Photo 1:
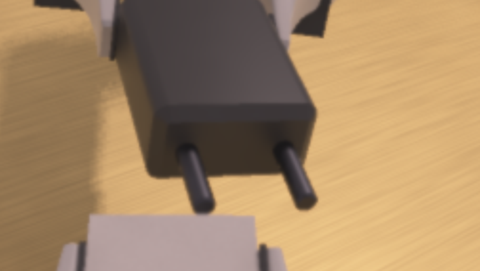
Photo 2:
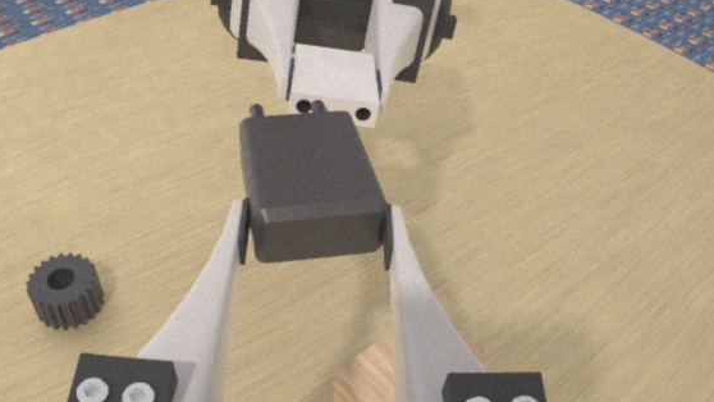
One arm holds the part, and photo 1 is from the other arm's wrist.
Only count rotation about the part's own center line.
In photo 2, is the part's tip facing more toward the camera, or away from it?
away

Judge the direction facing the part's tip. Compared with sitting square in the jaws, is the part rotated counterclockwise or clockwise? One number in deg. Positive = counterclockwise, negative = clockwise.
0
